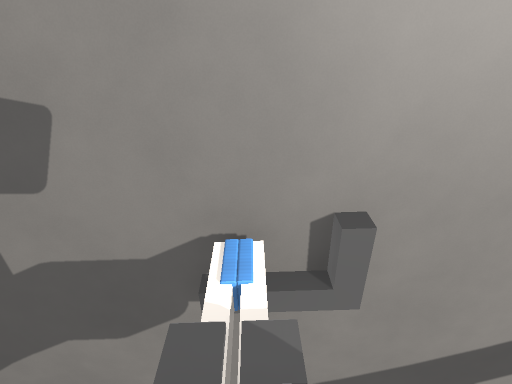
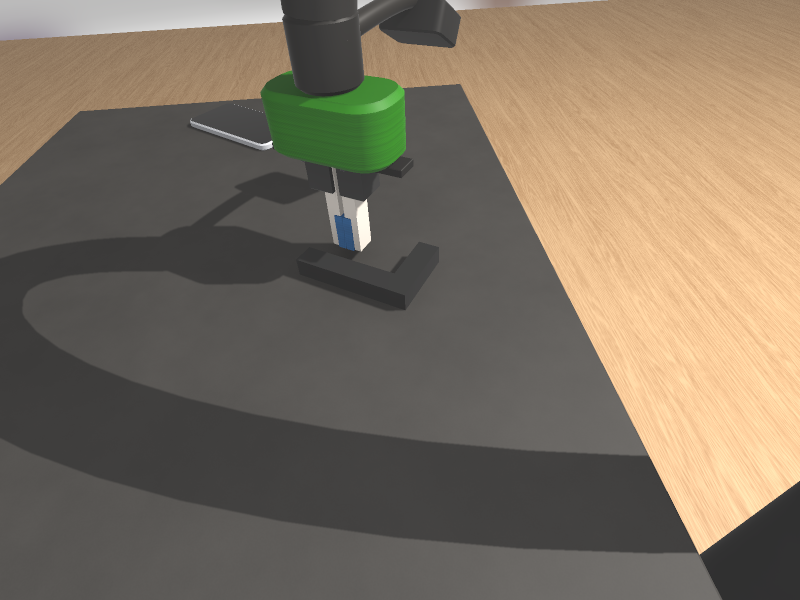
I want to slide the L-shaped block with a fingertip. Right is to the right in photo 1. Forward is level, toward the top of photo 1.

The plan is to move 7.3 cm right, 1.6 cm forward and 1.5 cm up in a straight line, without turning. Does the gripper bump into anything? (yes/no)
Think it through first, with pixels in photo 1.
Path of the gripper's tip: [239, 252] to [385, 246]
Height above the table: 1.1 cm to 2.6 cm
Nothing is in the way.
Answer: no
